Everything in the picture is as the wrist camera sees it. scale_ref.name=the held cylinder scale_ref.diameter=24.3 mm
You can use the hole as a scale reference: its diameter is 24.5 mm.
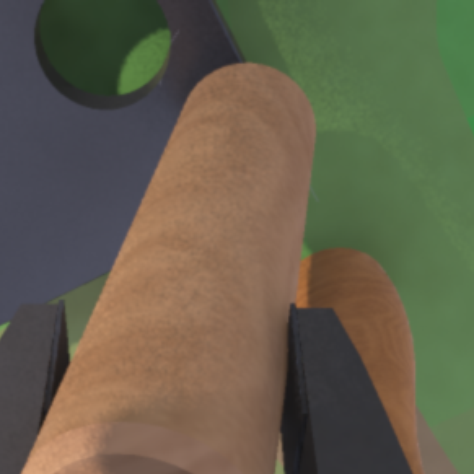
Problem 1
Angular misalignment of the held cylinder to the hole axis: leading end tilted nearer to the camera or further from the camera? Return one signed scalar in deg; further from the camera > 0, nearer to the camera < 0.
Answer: -1
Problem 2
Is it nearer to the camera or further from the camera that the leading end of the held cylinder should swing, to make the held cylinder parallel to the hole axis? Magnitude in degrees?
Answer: further, 1°
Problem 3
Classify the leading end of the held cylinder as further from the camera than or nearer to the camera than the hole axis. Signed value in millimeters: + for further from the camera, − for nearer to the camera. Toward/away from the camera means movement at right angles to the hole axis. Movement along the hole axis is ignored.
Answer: +11.9
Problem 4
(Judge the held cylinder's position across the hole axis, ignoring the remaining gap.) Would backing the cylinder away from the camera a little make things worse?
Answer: Yes
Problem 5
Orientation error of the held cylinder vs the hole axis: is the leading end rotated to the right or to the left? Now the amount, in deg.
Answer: right, 9°
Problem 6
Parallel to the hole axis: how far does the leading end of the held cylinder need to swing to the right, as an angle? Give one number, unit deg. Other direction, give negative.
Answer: -9
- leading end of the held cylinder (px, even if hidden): (248, 127)
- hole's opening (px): (102, 43)
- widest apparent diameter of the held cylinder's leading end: 112 px
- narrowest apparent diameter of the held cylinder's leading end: 107 px
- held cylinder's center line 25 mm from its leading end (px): (232, 184)
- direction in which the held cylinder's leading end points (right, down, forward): [0.15, -0.59, 0.80]
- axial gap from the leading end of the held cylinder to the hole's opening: 7.6 mm
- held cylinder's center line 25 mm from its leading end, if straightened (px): (257, 183)
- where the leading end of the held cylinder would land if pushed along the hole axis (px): (246, 112)
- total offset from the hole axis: 29.2 mm
